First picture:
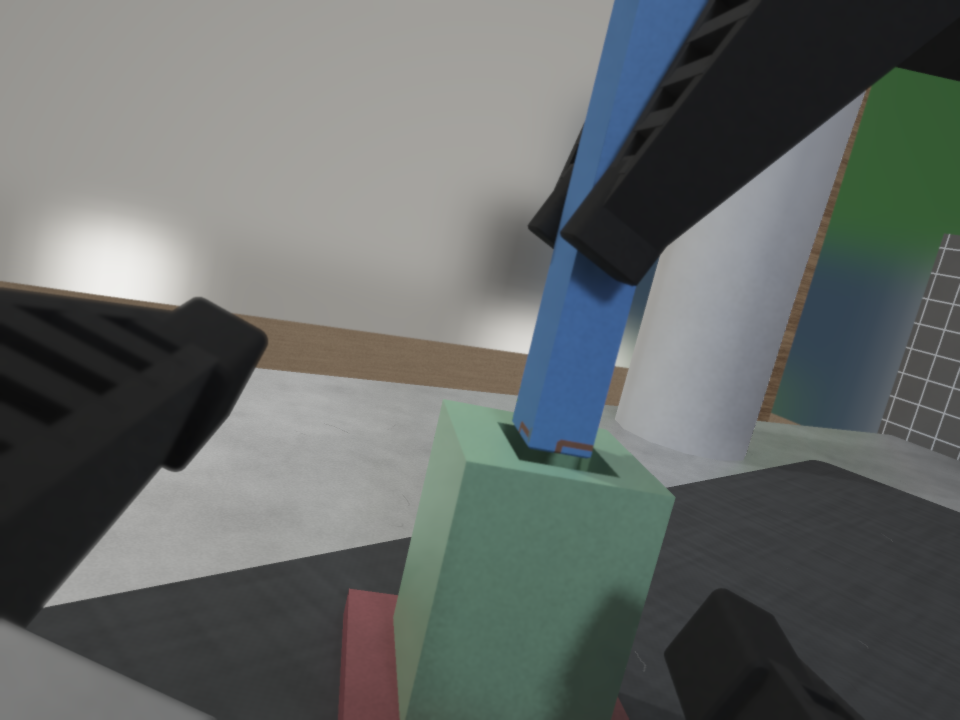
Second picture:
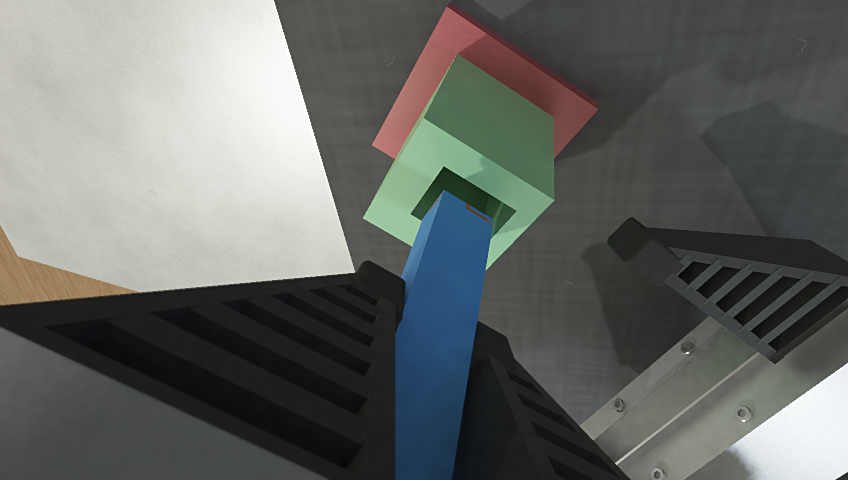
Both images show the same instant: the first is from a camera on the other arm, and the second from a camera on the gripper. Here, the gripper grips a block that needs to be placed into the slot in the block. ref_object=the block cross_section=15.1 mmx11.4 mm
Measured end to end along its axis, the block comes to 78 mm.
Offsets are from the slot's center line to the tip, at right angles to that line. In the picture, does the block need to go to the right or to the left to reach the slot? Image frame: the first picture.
It needs to go to the right.

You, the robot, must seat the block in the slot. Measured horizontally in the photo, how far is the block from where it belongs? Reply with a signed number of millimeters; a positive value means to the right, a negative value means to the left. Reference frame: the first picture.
-1.4 mm
